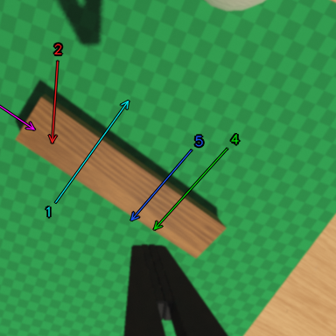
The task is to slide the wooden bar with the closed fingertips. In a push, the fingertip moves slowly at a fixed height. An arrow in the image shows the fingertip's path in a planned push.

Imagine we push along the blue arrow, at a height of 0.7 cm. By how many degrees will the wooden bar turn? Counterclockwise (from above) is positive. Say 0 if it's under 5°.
-30
